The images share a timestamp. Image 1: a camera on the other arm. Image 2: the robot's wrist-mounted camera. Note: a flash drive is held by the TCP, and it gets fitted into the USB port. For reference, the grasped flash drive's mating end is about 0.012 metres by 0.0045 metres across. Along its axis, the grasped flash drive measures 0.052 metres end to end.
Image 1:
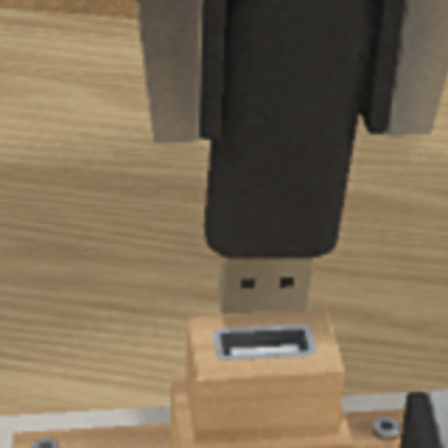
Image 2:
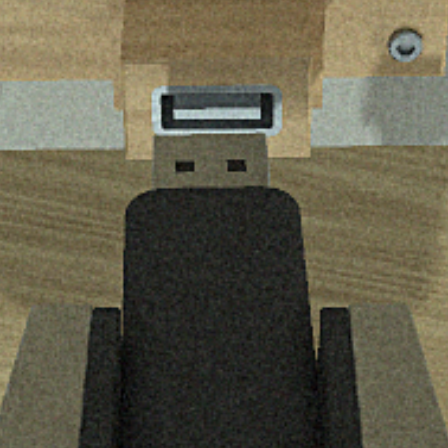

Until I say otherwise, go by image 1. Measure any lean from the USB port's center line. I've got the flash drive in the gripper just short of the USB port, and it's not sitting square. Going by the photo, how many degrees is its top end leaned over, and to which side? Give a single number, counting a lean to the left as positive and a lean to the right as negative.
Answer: -2°

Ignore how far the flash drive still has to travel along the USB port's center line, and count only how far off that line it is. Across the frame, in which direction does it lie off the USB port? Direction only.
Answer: left

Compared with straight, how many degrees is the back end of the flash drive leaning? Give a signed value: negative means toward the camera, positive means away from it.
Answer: -2°

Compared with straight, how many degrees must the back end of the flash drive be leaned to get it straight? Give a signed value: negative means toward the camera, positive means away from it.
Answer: +2°
